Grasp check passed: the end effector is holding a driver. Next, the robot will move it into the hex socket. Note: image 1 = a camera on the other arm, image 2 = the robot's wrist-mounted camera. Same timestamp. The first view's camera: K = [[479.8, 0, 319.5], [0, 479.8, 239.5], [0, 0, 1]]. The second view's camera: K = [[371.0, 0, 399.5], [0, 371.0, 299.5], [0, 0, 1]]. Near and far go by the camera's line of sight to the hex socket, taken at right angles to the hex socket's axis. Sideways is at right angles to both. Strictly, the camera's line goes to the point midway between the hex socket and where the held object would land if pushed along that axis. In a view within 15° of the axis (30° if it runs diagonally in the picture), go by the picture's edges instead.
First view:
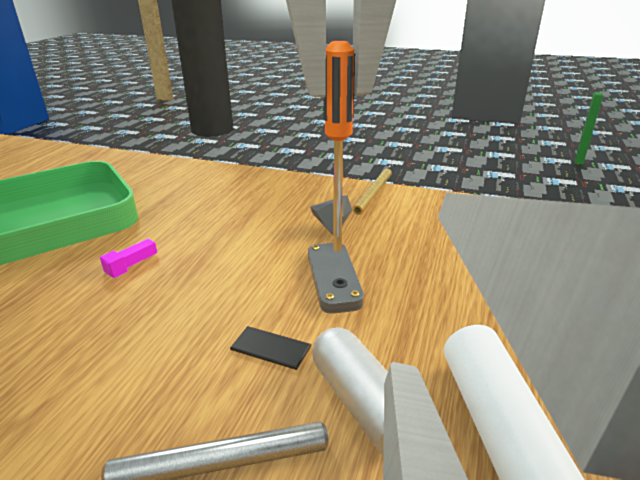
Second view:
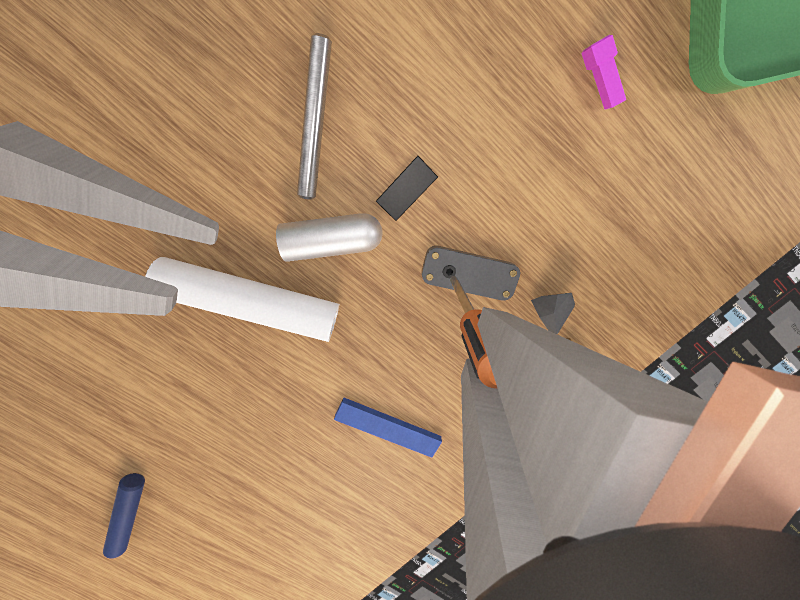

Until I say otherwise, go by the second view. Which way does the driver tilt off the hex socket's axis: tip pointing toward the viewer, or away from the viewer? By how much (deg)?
0°
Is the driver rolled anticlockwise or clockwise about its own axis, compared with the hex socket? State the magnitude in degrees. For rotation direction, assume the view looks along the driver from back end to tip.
Hard to tell from this view: probably between 28° clockwise and 7° anticlockwise. A closer look or another angle would help.
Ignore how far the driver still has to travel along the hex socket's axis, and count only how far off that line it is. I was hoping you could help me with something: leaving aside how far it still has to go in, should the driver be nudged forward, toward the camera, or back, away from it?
back
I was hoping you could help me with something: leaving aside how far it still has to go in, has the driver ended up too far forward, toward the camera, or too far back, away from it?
forward
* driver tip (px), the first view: (337, 249)
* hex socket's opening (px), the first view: (340, 282)
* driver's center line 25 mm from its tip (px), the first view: (337, 211)
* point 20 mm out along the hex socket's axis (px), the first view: (340, 254)
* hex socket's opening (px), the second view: (449, 272)
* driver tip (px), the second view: (453, 279)
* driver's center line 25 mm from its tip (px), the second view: (460, 291)
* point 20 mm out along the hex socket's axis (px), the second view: (453, 280)
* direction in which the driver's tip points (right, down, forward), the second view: [0.00, -0.33, 0.94]
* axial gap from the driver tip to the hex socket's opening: 24.0 mm
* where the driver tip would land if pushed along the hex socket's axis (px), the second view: (448, 268)
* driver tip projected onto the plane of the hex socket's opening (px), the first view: (337, 283)
